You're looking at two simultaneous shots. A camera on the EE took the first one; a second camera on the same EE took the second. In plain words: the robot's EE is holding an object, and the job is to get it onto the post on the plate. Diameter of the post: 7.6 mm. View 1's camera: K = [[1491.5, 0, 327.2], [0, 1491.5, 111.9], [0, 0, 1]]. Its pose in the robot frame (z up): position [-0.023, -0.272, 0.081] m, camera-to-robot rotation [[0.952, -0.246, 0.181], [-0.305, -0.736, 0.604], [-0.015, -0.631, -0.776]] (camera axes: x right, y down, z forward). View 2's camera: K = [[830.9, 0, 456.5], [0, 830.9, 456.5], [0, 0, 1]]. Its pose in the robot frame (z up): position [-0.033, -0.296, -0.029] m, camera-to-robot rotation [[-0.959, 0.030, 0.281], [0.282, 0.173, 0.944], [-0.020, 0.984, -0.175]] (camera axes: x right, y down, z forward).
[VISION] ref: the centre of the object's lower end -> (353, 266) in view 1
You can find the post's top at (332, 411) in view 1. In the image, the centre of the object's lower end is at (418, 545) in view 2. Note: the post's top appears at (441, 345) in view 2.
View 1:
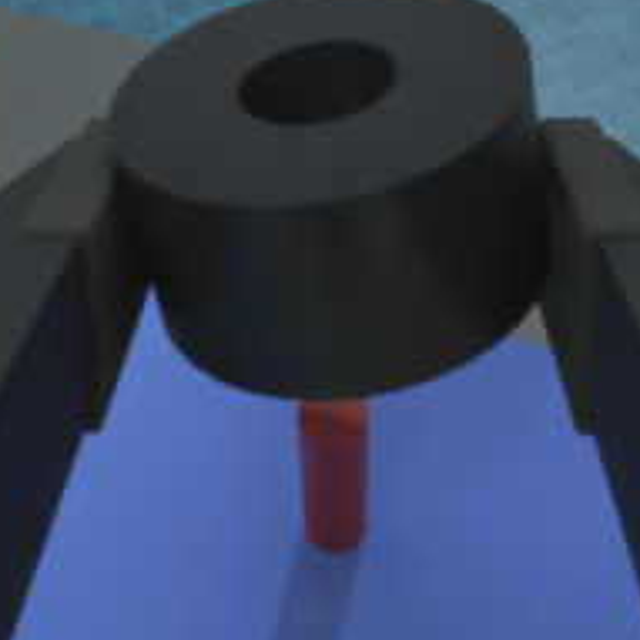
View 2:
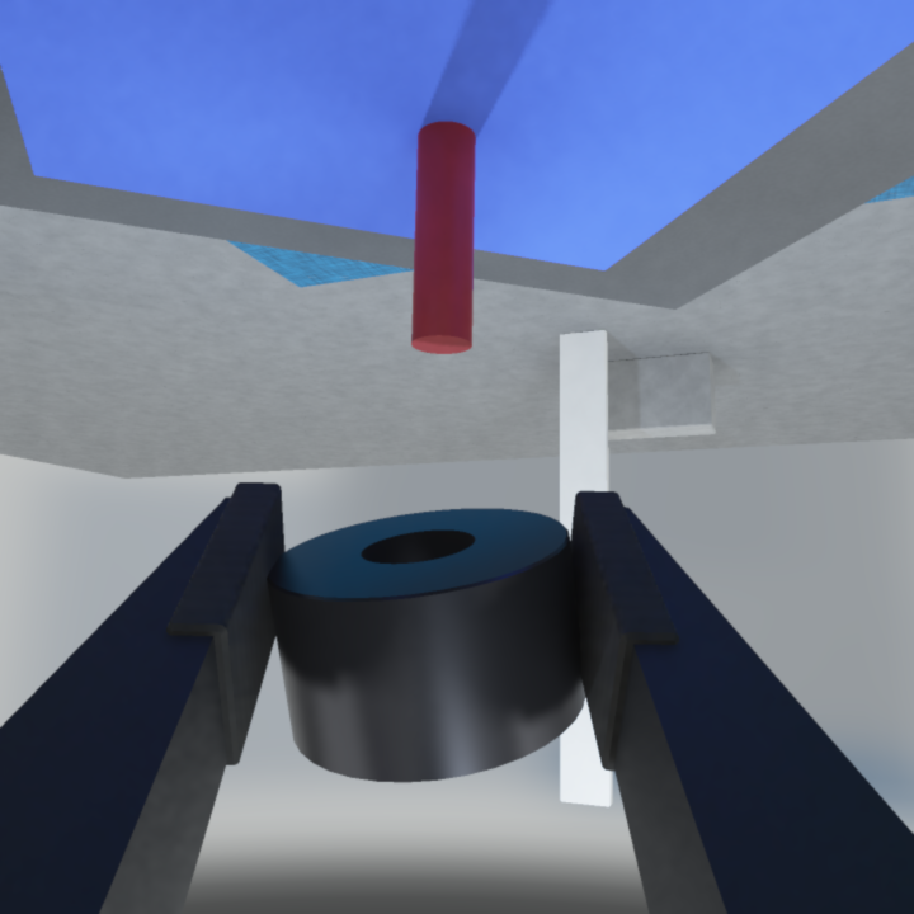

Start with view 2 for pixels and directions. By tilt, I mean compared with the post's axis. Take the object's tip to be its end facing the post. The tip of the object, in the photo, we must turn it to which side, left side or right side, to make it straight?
right
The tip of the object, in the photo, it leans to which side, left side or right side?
left
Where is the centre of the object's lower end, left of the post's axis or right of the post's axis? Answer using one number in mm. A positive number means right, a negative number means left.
-2.3
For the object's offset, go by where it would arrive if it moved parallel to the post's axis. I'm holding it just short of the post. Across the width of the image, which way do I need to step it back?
To the right.
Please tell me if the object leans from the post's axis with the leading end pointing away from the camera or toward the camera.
Toward
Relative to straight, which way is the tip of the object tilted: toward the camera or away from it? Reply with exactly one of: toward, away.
toward
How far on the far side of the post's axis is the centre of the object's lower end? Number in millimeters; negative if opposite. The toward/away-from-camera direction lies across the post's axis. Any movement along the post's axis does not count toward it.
+1.8
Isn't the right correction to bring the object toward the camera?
Yes
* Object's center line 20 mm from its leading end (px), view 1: (317, 83)
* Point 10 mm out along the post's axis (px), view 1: (331, 364)
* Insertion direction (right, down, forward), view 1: [0.02, 0.63, 0.78]
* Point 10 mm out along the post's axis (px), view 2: (439, 423)
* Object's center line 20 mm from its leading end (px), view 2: (438, 698)
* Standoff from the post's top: 24.9 mm
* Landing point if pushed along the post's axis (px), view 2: (423, 348)
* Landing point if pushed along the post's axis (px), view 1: (353, 396)
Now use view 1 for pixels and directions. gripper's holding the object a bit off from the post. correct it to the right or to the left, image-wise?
to the left
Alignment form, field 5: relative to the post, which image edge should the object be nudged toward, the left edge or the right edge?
Left edge
